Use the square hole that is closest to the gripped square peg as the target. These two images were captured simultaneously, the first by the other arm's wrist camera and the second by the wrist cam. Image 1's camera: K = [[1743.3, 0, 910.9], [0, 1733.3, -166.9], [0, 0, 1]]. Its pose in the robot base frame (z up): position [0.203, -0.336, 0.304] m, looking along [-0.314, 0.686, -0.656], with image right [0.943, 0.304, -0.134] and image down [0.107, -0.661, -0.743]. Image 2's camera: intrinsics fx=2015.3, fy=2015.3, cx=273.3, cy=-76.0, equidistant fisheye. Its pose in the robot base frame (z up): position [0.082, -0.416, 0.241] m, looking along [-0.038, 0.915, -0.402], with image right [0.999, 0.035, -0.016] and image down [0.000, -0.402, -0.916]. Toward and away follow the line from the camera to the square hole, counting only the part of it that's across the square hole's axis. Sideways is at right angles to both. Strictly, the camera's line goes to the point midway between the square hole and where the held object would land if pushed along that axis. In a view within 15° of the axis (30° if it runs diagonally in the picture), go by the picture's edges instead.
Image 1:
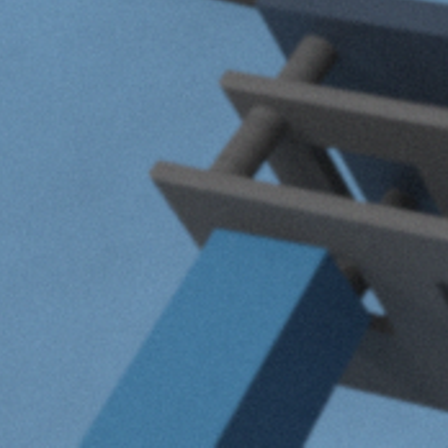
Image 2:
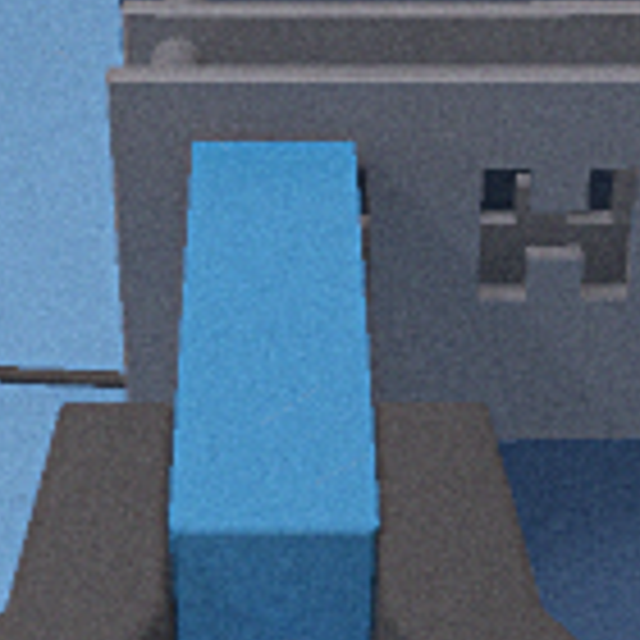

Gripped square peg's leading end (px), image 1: (296, 271)
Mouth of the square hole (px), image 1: (321, 287)
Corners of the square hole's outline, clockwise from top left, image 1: (241, 236), (354, 261), (399, 337), (290, 311)
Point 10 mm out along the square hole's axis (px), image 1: (275, 359)
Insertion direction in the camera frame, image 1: [0.30, -0.66, 0.69]
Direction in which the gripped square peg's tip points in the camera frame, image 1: [0.27, -0.69, 0.67]
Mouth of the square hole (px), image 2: (288, 235)
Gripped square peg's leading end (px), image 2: (273, 205)
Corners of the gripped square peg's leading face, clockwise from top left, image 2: (193, 138), (354, 138), (351, 269), (196, 269)
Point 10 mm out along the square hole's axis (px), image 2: (285, 293)
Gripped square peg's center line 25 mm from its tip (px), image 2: (273, 367)
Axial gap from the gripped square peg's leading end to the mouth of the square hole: 1 mm
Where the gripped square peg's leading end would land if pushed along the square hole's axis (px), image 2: (274, 201)
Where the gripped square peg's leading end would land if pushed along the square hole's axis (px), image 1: (299, 266)
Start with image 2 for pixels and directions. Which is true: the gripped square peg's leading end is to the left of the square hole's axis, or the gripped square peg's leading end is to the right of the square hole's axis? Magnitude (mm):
2 mm left
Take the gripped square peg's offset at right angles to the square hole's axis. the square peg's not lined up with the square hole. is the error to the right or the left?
to the left
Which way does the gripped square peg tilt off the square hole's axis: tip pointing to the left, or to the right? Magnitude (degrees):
2° left
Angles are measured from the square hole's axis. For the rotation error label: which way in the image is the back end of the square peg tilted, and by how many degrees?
Right, 2°
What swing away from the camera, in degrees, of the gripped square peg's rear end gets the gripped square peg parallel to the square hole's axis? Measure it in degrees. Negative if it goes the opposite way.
-2
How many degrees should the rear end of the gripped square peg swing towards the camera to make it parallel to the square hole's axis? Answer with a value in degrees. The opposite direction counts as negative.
2
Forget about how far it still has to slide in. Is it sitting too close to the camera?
Yes
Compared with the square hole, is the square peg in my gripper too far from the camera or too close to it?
It's too close to the camera.
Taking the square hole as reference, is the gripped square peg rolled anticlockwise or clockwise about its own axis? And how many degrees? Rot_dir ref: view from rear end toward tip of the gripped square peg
1° clockwise
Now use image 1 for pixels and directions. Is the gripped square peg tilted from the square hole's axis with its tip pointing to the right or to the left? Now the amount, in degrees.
3° left
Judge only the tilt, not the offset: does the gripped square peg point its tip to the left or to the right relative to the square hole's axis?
Left
